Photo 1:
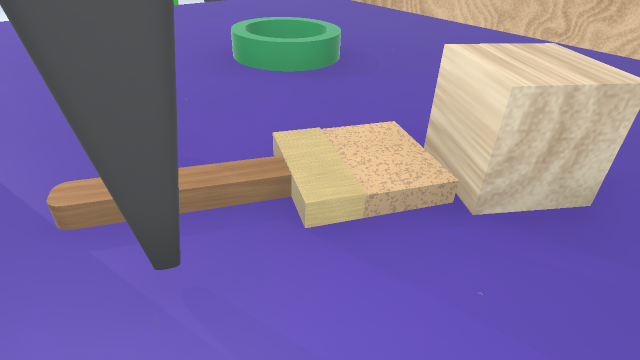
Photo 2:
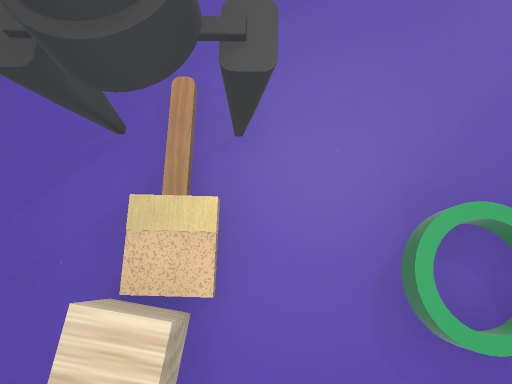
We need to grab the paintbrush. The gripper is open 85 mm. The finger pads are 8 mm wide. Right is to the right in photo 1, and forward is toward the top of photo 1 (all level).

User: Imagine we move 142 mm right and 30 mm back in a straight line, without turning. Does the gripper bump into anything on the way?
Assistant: Yes.
